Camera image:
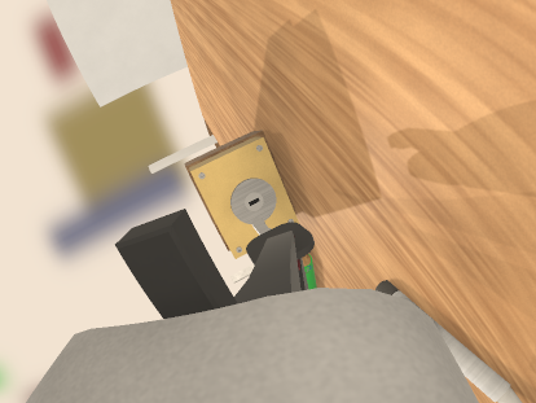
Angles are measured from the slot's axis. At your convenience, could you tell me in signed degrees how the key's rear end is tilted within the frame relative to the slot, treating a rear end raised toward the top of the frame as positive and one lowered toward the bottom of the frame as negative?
-3°
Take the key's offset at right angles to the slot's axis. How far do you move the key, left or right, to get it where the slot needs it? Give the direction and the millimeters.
11 mm right
